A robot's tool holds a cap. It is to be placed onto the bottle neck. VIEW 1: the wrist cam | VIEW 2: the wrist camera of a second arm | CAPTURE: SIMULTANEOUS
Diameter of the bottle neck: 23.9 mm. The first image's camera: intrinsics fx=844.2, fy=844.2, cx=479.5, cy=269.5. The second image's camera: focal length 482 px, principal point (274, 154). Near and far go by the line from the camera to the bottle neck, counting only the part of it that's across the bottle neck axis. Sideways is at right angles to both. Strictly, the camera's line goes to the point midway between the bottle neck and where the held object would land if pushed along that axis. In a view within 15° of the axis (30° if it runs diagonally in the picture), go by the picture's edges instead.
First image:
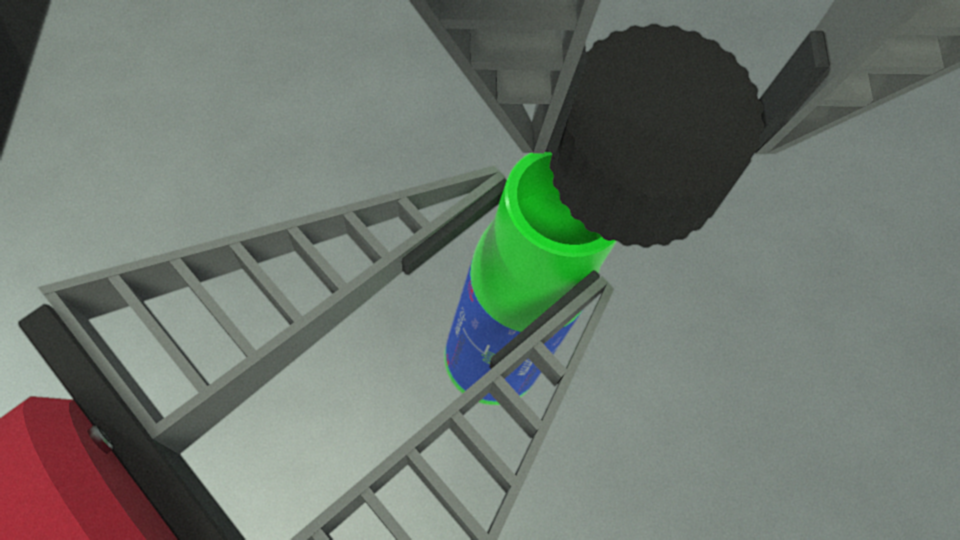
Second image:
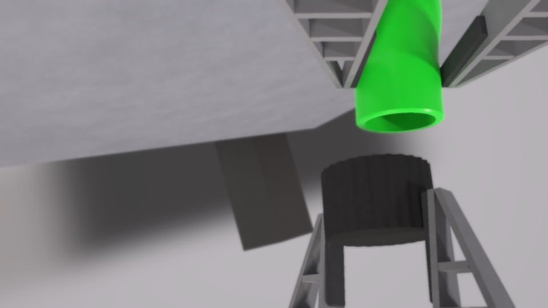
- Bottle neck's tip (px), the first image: (568, 198)
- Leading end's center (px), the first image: (637, 165)
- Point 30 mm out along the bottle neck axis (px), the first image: (613, 103)
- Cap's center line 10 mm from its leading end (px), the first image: (650, 137)
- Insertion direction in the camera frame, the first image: [-0.14, 0.42, 0.90]
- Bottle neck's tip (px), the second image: (399, 122)
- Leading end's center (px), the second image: (374, 171)
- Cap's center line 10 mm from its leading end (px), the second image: (377, 205)
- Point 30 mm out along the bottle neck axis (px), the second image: (407, 230)
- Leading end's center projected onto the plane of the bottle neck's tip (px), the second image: (371, 129)
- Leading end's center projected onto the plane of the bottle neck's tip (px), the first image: (617, 201)

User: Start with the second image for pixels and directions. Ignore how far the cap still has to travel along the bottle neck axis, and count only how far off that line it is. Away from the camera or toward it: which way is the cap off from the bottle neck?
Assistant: away

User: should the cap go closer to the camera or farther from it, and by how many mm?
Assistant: closer to the camera, 5.3 mm

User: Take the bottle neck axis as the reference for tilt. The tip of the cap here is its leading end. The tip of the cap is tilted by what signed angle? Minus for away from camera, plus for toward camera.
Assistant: -7°

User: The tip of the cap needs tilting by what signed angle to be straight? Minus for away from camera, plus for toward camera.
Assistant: +7°

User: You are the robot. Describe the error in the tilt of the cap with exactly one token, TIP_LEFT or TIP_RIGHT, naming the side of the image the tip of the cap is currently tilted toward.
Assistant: TIP_LEFT

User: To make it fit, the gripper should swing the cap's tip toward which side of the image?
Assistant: Right

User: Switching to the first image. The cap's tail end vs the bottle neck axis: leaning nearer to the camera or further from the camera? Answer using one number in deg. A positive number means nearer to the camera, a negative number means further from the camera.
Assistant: 7

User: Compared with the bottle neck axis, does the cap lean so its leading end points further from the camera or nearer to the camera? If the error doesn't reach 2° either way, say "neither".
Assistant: Further
